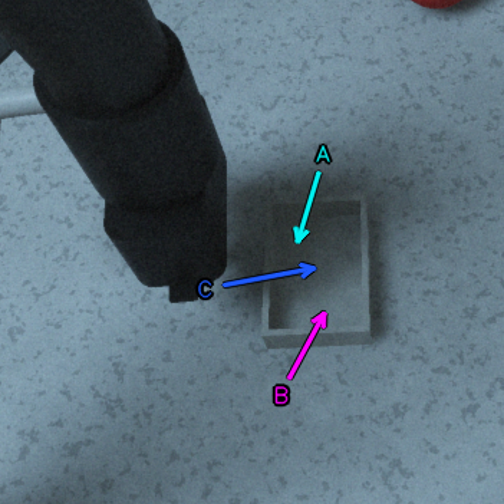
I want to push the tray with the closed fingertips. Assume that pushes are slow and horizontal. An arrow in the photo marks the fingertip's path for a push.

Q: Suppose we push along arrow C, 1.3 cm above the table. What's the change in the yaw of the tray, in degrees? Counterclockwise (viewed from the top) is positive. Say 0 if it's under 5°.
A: 0
